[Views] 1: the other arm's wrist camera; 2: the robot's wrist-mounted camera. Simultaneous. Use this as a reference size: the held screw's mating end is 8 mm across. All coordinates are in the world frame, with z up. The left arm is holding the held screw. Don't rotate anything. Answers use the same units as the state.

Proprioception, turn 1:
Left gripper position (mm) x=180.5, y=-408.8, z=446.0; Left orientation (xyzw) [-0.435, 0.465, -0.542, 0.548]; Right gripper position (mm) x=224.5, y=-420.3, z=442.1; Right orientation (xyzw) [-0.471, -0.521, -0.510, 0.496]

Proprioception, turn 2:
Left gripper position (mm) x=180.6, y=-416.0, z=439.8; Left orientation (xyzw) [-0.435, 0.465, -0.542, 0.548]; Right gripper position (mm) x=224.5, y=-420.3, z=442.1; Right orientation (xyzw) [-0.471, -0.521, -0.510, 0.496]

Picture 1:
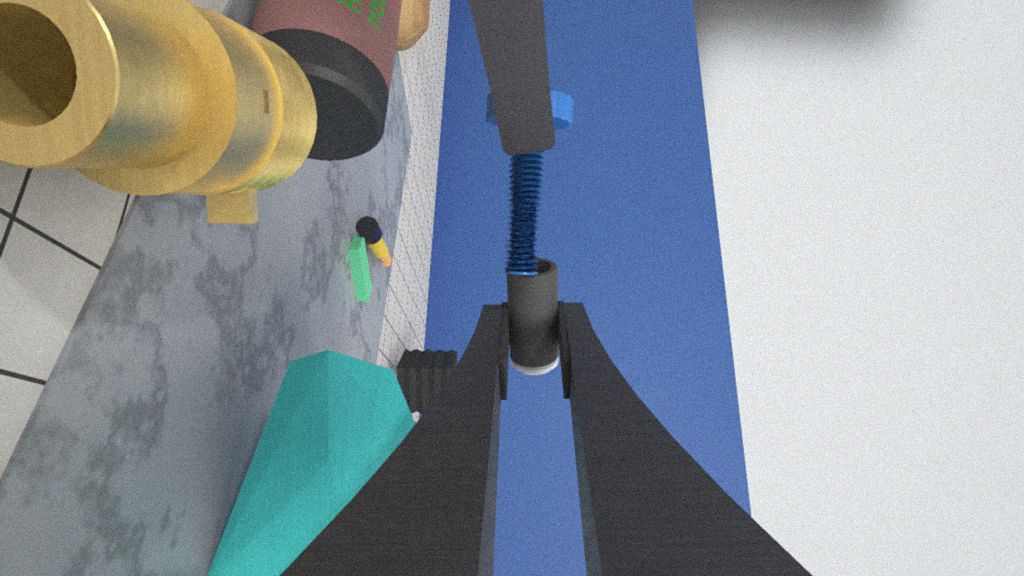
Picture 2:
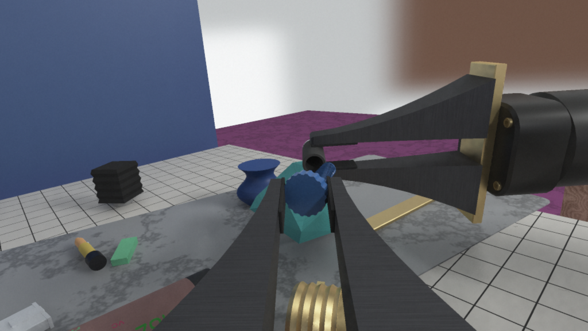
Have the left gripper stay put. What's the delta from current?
x=0.0, y=0.0, z=0.0
